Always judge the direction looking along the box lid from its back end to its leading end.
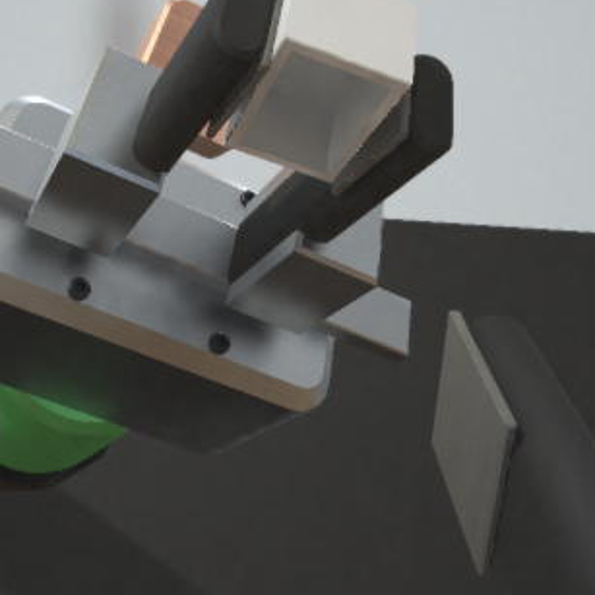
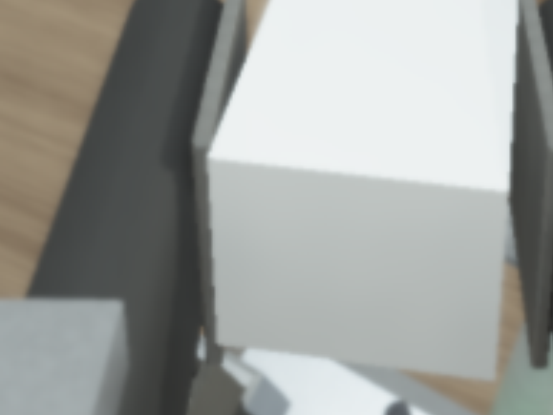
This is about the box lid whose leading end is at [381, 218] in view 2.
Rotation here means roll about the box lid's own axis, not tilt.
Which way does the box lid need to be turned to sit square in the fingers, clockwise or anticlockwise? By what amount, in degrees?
7.6 deg anticlockwise

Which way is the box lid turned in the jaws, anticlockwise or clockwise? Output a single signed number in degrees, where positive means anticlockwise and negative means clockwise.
-7.6

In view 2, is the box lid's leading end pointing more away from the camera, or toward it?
Away
